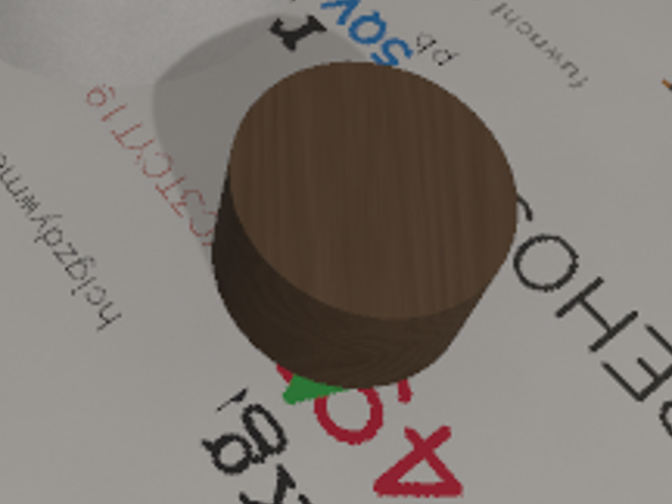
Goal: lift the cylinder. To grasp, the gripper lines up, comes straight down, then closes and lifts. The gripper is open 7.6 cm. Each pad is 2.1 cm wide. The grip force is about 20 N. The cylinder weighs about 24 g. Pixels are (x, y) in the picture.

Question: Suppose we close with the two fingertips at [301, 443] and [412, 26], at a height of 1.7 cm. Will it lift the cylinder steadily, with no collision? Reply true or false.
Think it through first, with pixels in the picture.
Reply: Way in: clear.
The fingers overlap it by 1.0 cm from their tips.
Width at the pads: 4.2 cm
Once gripped, the pads press on it head-on.
Weight: about 24 g
Center of mass: [355, 222], 0.0 cm horizontally from the middle of where it's gripped
The pads can hold that.
Answer: true
